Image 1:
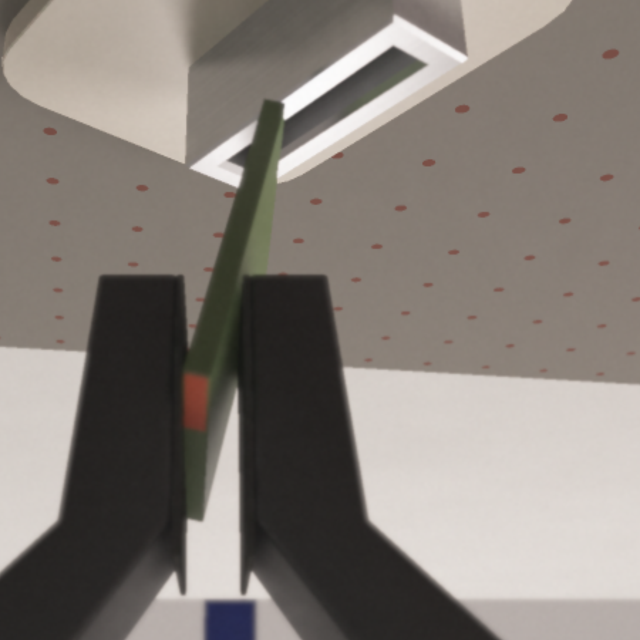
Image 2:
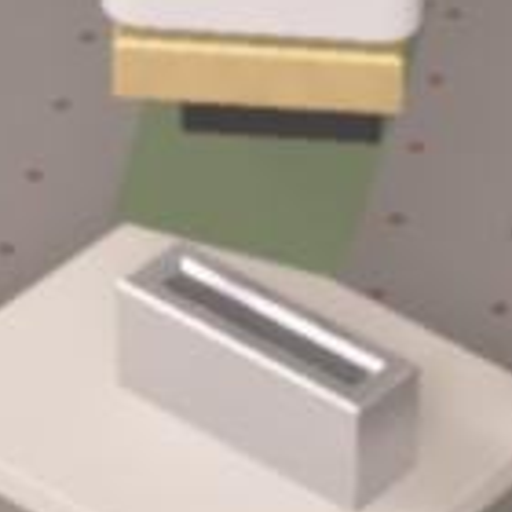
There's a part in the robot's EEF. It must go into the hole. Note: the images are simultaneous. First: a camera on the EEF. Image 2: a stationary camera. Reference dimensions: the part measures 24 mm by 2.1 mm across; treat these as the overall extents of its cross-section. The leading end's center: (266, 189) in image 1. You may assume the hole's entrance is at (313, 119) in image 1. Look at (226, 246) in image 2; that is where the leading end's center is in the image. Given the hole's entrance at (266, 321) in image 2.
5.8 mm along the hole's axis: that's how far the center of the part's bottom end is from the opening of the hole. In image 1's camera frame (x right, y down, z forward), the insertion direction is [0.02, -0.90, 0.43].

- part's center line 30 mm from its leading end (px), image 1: (199, 435)
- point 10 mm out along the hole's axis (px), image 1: (316, 205)
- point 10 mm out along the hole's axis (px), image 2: (267, 243)
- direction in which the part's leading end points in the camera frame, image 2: [-0.32, 0.86, 0.40]
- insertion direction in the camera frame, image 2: [-0.08, 0.79, 0.61]
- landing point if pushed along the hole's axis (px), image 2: (226, 291)
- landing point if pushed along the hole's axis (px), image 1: (265, 142)
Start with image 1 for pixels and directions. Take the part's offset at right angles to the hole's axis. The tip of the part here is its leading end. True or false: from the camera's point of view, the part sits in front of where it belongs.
False
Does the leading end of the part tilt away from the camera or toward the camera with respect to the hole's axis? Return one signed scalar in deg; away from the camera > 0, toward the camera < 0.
+16
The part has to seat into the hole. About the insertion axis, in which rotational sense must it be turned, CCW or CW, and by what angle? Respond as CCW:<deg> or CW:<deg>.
CW:37
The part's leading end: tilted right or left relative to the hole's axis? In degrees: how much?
right, 11°
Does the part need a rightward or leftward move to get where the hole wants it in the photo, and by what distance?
Rightward, 5.0 mm
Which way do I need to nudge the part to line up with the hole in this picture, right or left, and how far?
Right, 5.0 mm
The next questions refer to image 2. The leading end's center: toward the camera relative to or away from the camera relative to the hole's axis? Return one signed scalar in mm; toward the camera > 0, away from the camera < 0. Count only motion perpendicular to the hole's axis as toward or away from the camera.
-4.9
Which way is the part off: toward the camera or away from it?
Away from the camera, 4.9 mm.
